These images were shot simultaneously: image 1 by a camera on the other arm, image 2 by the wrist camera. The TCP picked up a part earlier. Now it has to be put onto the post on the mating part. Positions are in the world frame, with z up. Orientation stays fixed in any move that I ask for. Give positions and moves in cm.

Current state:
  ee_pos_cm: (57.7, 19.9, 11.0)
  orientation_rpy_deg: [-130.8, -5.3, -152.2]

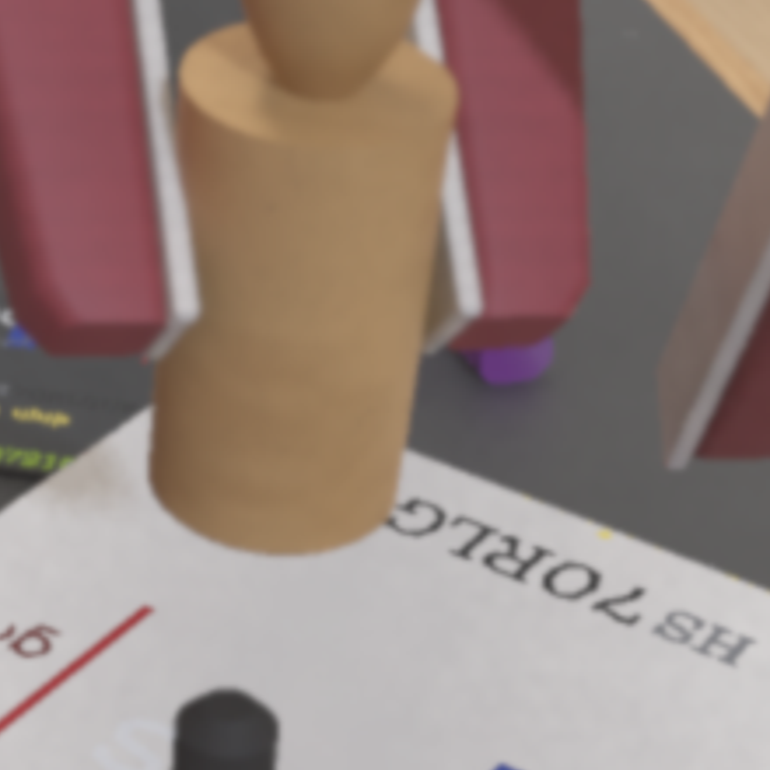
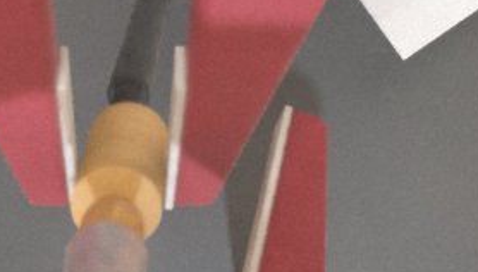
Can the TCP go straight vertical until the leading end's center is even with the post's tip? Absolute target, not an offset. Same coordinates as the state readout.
(57.7, 19.9, 10.0)
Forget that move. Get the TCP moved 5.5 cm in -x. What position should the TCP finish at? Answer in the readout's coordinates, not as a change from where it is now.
(52.2, 19.9, 11.0)
